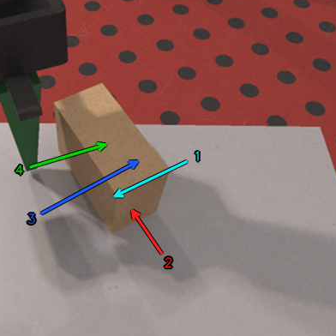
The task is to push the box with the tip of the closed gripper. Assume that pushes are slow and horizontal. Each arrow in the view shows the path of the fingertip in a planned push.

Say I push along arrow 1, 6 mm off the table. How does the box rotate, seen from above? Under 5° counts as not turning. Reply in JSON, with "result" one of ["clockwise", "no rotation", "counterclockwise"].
{"result": "clockwise"}
